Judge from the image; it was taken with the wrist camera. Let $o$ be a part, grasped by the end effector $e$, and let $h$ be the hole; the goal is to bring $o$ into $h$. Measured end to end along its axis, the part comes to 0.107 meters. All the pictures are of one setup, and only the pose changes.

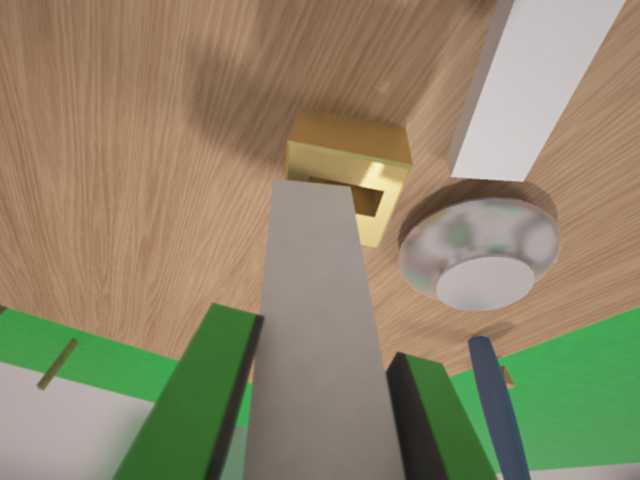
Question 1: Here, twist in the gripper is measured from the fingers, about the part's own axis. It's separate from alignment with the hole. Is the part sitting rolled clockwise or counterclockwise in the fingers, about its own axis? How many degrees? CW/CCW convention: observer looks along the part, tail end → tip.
counterclockwise, 8°
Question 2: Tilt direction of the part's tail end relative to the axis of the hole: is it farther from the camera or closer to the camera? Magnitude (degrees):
farther, 2°
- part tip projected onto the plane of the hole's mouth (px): (311, 192)

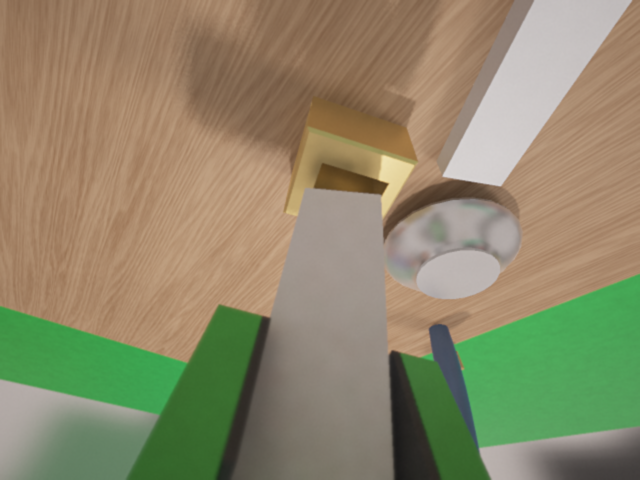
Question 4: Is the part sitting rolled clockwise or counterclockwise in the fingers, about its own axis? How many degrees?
counterclockwise, 15°
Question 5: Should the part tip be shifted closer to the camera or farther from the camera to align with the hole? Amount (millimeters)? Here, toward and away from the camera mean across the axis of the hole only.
closer, 0.6 mm
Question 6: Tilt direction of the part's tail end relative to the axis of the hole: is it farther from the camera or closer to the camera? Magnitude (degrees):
closer, 1°
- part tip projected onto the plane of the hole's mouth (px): (341, 187)

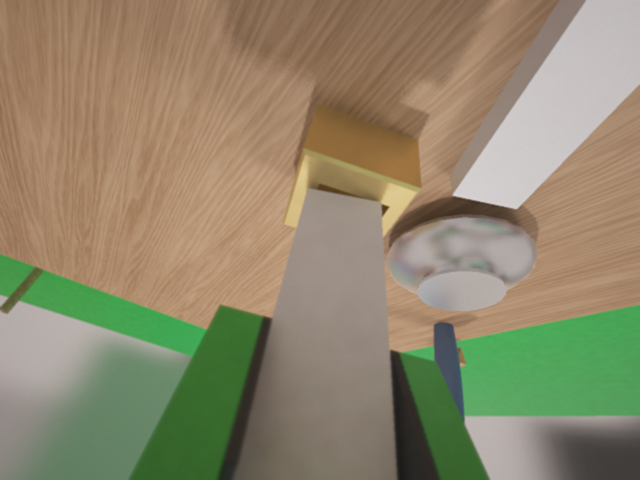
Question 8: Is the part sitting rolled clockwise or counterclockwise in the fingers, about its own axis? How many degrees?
counterclockwise, 9°
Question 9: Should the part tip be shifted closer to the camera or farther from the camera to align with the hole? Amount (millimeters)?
farther, 0.3 mm
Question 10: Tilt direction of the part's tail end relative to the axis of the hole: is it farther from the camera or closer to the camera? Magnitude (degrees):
closer, 9°
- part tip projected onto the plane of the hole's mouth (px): (341, 204)

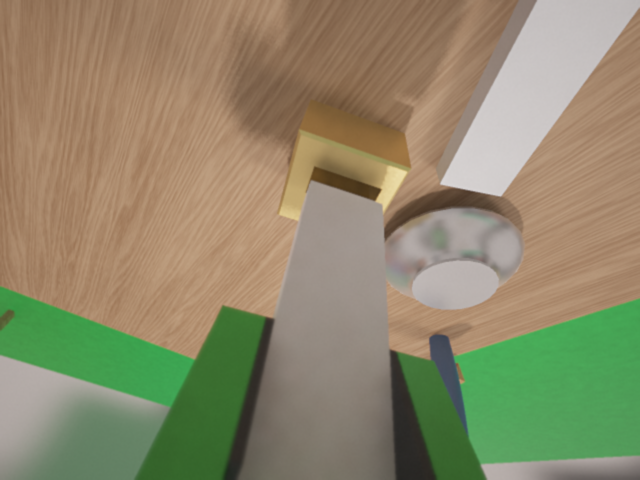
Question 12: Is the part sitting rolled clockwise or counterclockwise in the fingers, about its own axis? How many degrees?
0°
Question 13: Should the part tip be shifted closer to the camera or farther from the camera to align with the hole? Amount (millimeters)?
0.0 mm
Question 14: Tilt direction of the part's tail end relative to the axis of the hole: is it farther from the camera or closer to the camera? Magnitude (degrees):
0°
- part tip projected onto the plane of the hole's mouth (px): (342, 191)

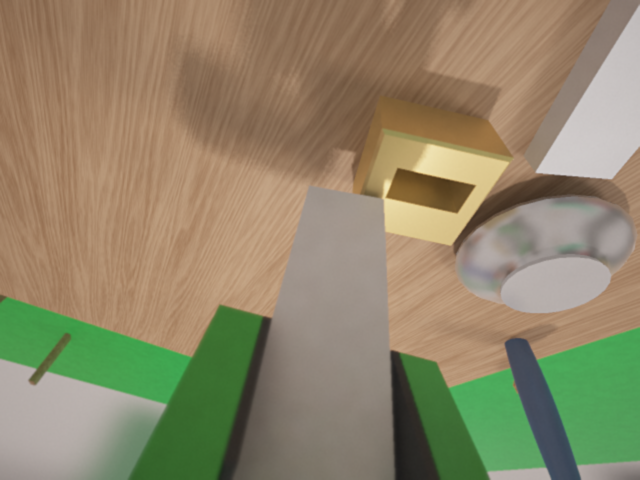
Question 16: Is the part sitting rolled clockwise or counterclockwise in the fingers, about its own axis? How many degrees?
counterclockwise, 10°
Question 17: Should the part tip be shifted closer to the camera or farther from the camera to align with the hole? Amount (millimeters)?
closer, 1.8 mm
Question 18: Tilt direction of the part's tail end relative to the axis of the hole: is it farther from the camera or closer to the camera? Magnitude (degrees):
0°
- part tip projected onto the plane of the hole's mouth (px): (343, 202)

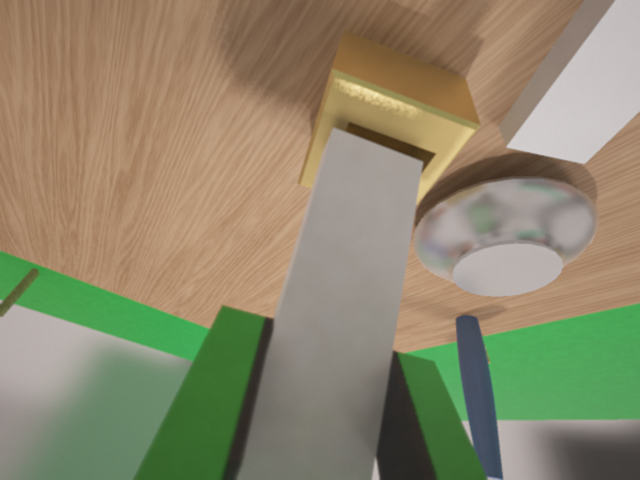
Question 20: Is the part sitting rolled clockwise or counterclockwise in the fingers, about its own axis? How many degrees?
clockwise, 1°
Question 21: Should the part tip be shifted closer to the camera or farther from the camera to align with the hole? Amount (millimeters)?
farther, 1.6 mm
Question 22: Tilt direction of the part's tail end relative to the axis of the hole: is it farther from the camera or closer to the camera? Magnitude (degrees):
farther, 17°
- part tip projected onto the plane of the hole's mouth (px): (370, 151)

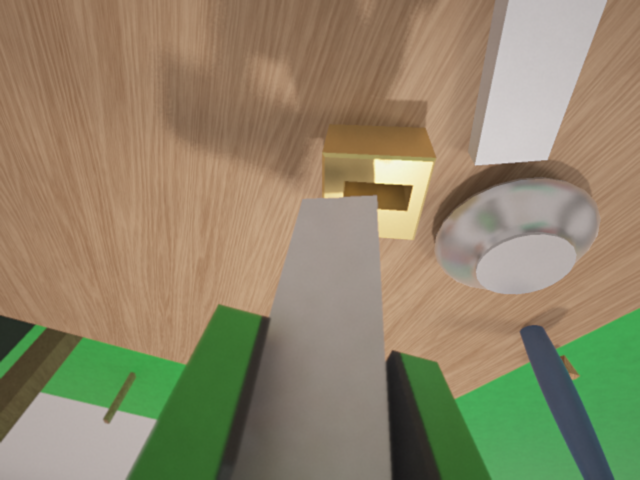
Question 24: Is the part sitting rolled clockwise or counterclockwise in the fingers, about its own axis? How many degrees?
counterclockwise, 25°
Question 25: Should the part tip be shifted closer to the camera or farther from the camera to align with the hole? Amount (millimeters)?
farther, 2.7 mm
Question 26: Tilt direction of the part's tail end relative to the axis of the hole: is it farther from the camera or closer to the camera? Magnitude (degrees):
0°
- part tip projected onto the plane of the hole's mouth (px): (342, 190)
